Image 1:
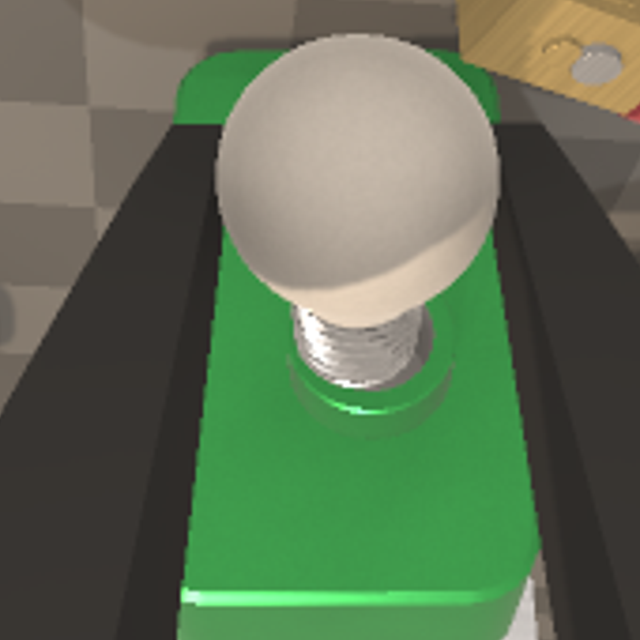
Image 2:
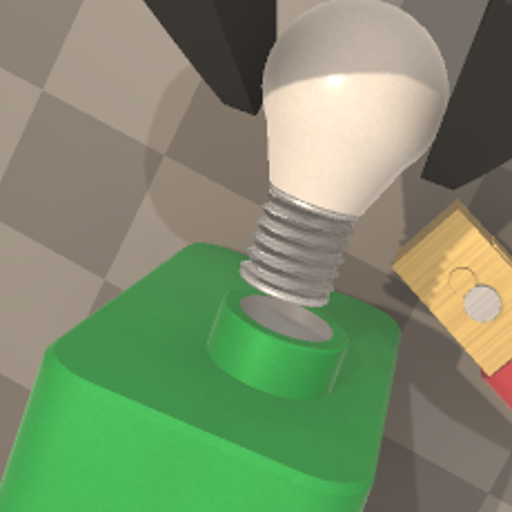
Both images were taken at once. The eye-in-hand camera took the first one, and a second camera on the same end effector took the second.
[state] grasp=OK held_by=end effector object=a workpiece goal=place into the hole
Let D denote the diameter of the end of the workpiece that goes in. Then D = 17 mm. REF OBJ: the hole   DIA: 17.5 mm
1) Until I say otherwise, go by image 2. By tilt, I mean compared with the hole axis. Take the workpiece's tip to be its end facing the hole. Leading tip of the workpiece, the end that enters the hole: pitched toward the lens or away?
Toward the lens

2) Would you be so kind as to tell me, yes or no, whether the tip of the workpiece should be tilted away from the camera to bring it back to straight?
Yes

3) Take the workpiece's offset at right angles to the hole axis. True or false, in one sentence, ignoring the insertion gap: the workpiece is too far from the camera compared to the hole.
False, it is not too far from the camera.

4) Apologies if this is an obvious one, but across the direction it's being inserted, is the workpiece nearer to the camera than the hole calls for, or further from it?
nearer
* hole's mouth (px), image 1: [371, 332]
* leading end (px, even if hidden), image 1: [356, 333]
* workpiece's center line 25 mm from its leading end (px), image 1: [357, 231]
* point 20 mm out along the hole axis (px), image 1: [373, 260]
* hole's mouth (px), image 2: [286, 317]
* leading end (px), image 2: [283, 287]
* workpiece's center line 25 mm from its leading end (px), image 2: [331, 153]
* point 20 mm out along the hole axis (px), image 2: [324, 213]
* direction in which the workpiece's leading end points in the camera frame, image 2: [-0.34, 0.94, 0.06]
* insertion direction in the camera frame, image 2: [-0.33, 0.94, 0.10]
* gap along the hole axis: 5.7 mm
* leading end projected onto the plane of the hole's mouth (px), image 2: [272, 317]
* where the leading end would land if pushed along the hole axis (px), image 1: [356, 352]

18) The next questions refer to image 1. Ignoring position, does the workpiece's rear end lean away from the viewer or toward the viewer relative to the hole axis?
away
